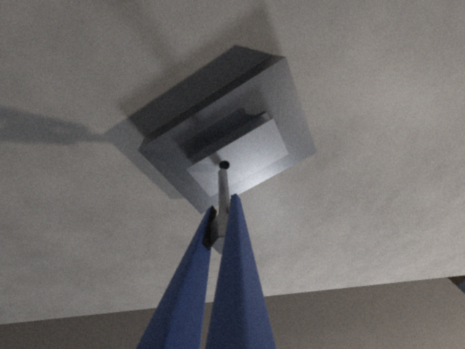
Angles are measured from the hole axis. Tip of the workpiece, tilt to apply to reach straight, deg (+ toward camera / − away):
2°
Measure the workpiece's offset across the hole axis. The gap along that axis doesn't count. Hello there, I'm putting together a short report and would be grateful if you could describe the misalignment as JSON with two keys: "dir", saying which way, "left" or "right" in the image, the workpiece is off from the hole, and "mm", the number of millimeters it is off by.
{"dir": "left", "mm": 2.6}
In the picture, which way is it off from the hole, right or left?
left
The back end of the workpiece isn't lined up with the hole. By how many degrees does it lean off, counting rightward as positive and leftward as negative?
-5°
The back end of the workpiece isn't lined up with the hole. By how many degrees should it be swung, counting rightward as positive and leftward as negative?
+5°
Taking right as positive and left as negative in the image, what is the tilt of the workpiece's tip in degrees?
5°
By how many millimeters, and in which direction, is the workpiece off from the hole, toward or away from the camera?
2.4 mm away from the camera
